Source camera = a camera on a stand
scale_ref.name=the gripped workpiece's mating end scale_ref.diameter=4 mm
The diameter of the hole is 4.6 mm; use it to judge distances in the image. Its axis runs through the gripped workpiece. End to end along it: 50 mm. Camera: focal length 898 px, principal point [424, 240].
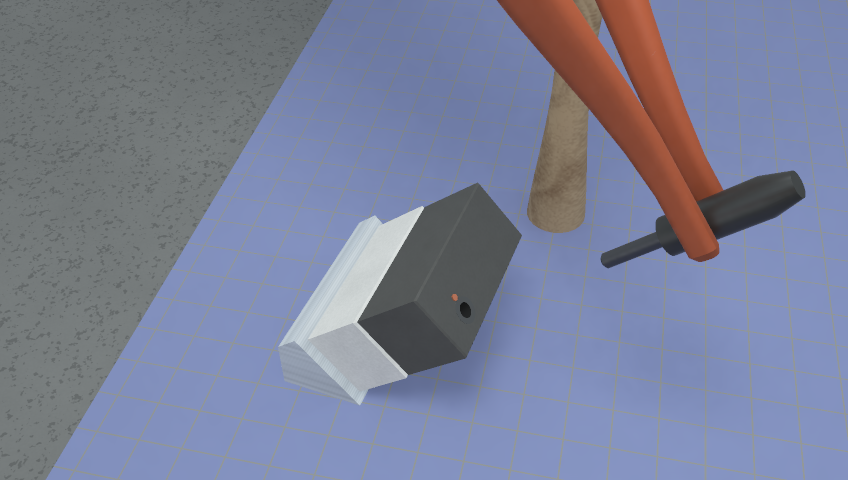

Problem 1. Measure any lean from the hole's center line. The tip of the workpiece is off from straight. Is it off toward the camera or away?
toward
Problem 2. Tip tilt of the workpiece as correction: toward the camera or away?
As correction, the tip should be tilted 2° away from the camera.
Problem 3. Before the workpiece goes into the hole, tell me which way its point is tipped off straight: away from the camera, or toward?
Toward
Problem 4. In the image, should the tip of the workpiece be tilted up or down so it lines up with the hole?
up
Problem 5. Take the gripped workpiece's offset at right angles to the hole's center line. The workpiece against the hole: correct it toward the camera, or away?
toward the camera
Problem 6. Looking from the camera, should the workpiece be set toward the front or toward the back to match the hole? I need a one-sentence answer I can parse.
It should be set toward the front.
